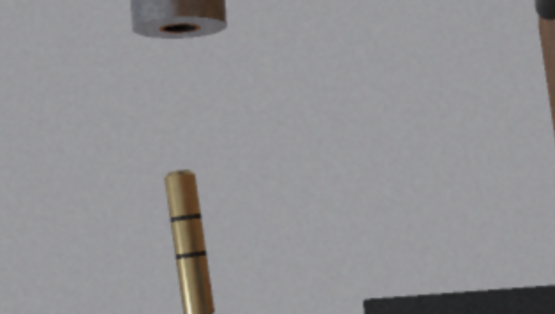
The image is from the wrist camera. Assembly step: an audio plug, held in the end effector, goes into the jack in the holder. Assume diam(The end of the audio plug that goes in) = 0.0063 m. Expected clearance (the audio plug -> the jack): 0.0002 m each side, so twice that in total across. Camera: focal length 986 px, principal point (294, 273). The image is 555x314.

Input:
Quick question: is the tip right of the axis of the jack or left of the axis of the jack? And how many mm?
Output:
Left, 2.0 mm
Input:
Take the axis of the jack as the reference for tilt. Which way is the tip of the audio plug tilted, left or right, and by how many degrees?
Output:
Left, 4 degrees
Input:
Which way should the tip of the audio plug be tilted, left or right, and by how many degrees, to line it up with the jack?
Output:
Right, 4 degrees
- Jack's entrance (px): (179, 28)
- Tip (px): (179, 171)
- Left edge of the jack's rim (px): (162, 28)
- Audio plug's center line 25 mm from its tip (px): (196, 294)
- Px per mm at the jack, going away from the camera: 1.1
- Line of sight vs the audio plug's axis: 85°
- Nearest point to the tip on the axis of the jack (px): (189, 170)
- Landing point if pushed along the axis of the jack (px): (169, 29)
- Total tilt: 4°
